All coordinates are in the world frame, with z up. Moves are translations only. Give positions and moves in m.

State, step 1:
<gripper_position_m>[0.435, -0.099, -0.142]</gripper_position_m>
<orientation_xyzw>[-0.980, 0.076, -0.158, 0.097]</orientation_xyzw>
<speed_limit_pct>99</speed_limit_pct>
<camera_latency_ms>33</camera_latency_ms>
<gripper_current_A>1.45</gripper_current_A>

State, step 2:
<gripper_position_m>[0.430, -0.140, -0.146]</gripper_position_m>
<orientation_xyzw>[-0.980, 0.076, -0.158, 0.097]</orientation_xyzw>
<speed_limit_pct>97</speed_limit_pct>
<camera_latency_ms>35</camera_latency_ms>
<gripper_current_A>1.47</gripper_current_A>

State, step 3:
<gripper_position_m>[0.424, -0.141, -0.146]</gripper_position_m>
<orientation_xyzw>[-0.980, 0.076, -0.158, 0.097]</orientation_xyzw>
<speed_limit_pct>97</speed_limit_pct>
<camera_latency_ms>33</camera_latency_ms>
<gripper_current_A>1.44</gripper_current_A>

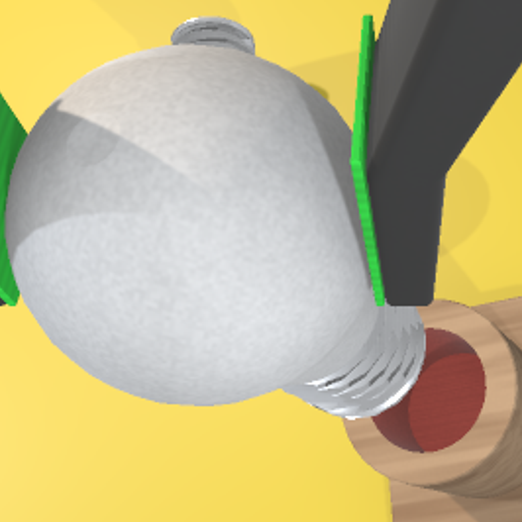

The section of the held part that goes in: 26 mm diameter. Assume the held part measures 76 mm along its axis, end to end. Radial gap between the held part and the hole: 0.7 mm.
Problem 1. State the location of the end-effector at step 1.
[0.435, -0.099, -0.142]

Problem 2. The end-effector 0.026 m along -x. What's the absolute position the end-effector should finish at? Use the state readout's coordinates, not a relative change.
[0.398, -0.141, -0.146]
